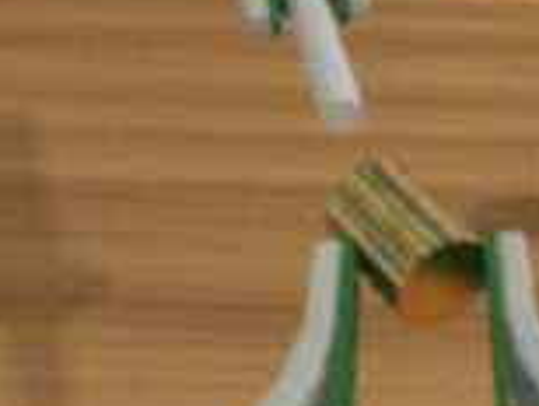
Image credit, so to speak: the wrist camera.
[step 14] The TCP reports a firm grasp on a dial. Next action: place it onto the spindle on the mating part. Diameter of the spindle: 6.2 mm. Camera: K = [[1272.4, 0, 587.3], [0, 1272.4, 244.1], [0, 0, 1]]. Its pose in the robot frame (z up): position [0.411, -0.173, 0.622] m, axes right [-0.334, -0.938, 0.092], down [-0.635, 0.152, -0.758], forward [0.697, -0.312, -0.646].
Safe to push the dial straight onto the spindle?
No. Tilt the dial's back end 18° left and 2° farther from the camera, pivoting on its leading end. Move the dial 2.2 mm closer to the camera. Then guide it straight on.

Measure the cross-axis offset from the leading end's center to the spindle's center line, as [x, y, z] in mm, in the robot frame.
[-0.2, 0.2, 2.2]

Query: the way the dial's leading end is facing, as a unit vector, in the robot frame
[0.96, 0.29, -0.03]

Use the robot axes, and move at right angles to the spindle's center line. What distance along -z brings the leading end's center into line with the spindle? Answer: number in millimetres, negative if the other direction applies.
-2.2

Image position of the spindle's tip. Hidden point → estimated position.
(343, 115)

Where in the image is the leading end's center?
(370, 205)

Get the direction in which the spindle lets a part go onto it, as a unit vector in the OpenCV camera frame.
[-0.33, -0.69, 0.65]

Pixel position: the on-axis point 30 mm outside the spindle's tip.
(388, 256)

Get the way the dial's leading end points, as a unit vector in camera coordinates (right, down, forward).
[-0.59, -0.54, 0.60]

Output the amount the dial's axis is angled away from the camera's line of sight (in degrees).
45

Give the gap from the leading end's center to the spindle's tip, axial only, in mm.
17.5

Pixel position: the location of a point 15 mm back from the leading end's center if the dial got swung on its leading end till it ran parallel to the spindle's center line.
(394, 280)

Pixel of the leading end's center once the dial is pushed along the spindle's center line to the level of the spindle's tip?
(344, 126)

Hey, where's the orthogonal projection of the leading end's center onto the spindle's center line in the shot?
(368, 194)
